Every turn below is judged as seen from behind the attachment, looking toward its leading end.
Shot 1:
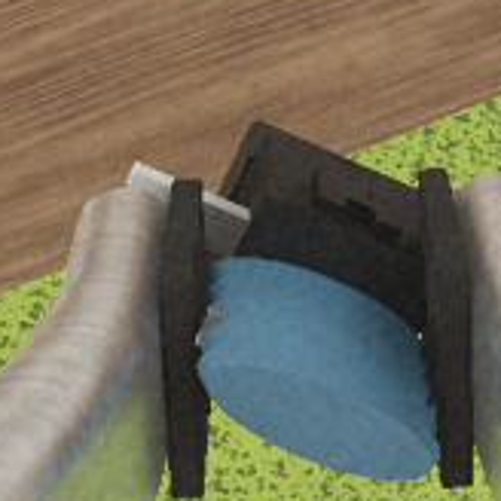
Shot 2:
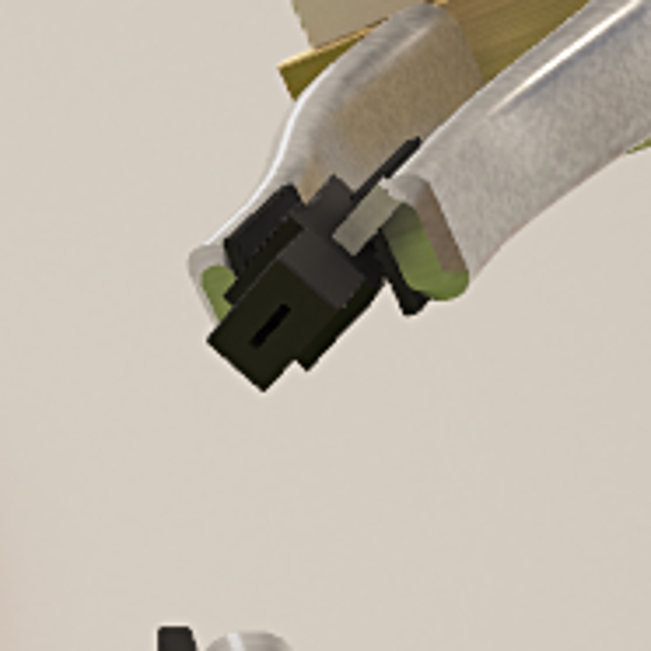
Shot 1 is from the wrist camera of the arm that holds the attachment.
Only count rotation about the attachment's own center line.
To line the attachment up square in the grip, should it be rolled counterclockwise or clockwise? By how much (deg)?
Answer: Counterclockwise, 27°
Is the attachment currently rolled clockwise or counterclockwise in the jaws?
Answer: Clockwise
